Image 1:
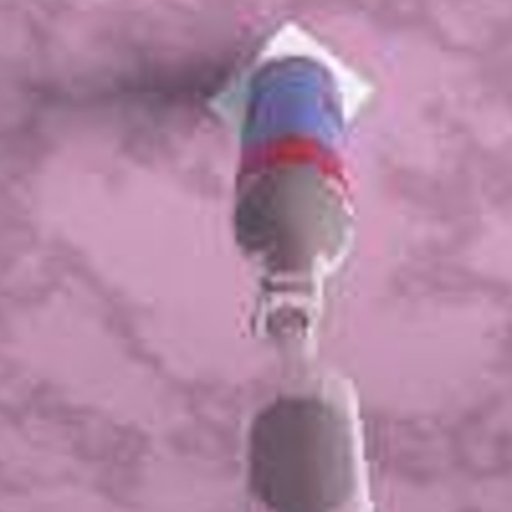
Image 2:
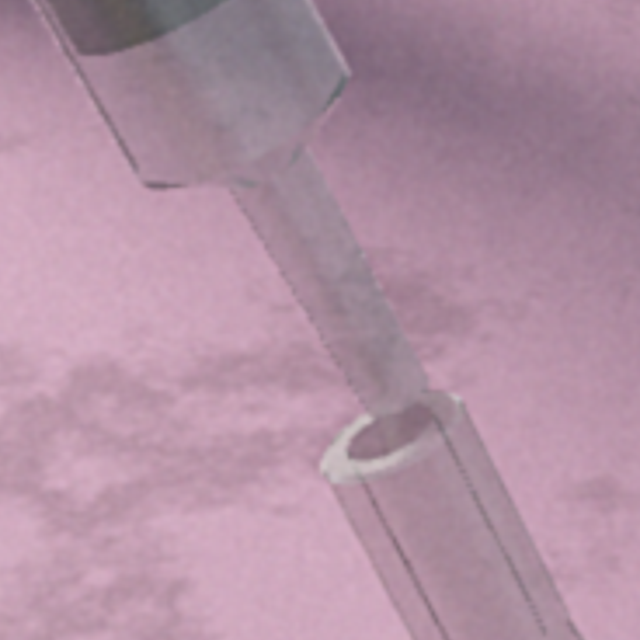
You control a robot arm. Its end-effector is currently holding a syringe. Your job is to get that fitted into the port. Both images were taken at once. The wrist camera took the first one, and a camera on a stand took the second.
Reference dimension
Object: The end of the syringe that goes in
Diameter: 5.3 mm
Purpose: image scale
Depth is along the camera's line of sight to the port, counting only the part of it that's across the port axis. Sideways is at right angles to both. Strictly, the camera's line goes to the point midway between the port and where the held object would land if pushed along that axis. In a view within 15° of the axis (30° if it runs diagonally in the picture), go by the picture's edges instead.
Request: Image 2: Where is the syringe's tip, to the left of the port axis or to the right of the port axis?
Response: Right
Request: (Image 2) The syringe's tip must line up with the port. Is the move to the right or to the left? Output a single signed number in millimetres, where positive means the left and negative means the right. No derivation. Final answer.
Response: 1
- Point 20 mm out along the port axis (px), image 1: (283, 395)
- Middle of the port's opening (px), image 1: (286, 325)
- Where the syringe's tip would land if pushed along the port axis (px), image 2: (406, 411)
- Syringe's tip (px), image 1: (296, 340)
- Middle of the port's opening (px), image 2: (390, 432)
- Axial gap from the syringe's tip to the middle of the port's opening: 1 mm
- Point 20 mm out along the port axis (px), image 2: (247, 159)
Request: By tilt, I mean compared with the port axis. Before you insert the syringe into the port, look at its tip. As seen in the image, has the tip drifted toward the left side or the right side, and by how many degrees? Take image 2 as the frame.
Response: The right side, 2 degrees
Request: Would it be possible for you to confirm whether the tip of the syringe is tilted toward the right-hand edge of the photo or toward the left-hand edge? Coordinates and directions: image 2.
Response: It is tilted toward the right-hand edge.
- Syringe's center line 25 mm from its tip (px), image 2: (205, 57)
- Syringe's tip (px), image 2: (398, 397)
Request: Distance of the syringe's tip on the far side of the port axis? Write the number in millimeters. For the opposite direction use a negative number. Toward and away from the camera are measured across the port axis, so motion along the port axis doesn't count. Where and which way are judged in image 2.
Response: 2
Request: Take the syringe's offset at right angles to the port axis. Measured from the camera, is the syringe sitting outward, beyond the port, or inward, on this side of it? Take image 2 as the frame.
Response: Outward
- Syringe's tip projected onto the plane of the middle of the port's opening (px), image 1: (296, 337)
